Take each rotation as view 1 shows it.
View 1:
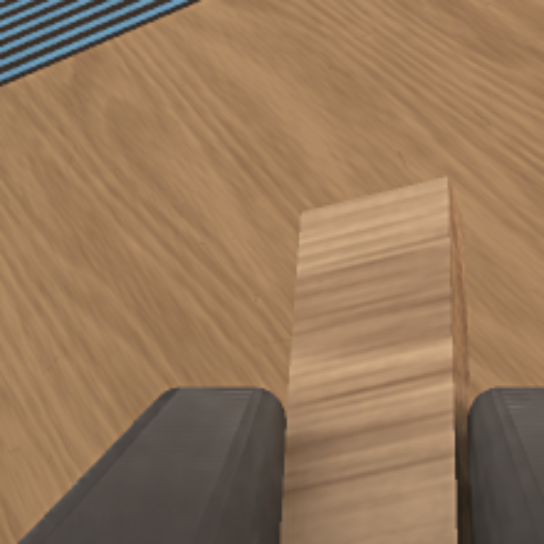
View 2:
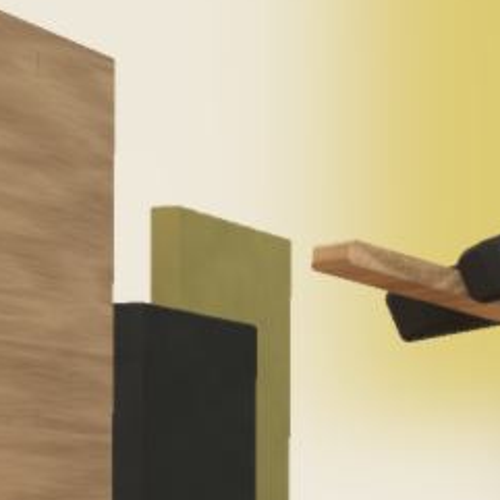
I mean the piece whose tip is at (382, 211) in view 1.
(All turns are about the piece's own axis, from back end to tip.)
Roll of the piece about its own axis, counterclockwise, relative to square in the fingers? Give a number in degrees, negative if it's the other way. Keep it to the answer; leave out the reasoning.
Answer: +17
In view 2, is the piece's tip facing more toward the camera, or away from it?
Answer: Toward
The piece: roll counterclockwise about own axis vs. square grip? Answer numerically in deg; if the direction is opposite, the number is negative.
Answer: +17
